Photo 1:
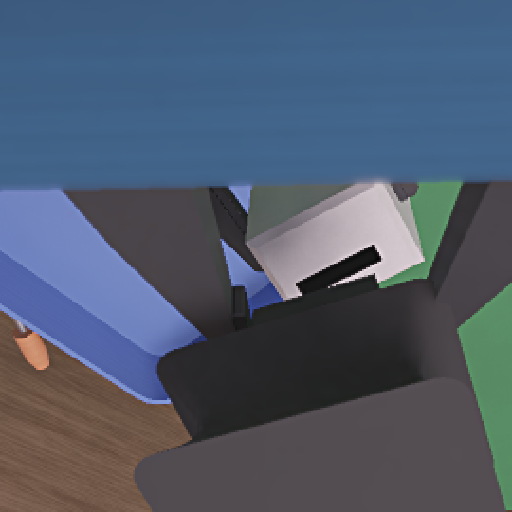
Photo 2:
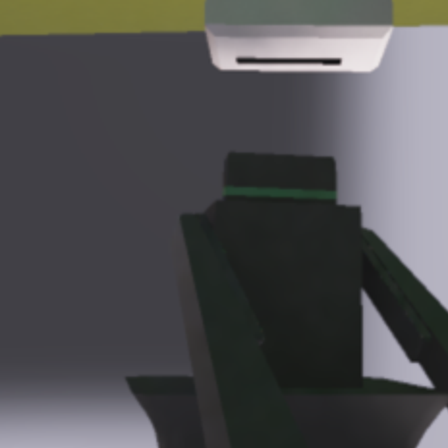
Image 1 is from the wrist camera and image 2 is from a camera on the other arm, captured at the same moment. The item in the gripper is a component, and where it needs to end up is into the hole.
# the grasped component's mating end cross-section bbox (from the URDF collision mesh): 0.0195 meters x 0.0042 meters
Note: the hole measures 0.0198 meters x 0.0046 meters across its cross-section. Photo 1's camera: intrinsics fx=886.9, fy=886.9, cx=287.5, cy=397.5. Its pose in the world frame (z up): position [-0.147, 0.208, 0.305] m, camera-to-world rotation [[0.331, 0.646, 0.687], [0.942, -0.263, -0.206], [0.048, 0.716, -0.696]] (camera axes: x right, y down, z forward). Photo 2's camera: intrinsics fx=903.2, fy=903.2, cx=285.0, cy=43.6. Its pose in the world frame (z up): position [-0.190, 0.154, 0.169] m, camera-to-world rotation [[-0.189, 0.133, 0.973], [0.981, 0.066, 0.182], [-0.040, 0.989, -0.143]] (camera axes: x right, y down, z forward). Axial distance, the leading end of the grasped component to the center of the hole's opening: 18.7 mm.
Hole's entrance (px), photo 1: (338,272)
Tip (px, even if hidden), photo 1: (326,304)
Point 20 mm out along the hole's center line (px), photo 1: (342,319)
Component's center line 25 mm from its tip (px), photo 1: (329,377)
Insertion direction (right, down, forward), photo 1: [0.01, -0.60, 0.80]
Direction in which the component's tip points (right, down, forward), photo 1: [0.01, -0.61, 0.79]
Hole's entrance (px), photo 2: (289,61)
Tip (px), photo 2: (280,156)
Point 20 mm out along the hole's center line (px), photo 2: (288,167)
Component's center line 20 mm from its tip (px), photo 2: (278,273)
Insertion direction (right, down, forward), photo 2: [0.01, -0.95, 0.31]
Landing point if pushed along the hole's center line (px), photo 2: (281,55)
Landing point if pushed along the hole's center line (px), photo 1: (324,261)
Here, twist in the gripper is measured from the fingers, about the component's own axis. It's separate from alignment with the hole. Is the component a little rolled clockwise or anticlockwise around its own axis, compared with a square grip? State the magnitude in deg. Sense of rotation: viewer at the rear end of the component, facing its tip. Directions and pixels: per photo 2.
18° anticlockwise
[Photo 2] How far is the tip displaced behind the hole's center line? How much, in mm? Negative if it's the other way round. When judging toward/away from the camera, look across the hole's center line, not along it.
-3.9
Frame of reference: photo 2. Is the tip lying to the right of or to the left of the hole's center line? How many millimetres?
1.5 mm left
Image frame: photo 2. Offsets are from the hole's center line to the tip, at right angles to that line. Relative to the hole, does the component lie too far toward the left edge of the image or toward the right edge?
It lies too far toward the left edge.
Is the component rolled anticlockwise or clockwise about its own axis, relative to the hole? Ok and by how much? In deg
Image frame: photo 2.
11° clockwise
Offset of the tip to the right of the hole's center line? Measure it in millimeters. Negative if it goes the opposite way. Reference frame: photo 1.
-3.0
